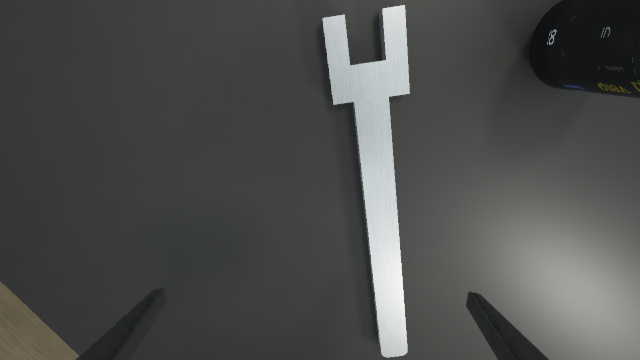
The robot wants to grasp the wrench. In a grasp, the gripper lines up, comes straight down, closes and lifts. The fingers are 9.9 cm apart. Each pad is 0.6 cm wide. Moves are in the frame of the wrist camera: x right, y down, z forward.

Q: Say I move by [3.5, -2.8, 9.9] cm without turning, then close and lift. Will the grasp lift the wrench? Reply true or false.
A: true

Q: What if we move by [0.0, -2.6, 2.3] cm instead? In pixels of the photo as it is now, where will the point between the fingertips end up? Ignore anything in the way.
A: [317, 210]

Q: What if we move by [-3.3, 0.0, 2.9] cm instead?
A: [238, 272]

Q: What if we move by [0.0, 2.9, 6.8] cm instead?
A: [317, 306]

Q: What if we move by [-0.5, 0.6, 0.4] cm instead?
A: [302, 311]

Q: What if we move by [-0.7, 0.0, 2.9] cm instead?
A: [301, 272]

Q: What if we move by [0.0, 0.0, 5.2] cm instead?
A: [316, 259]
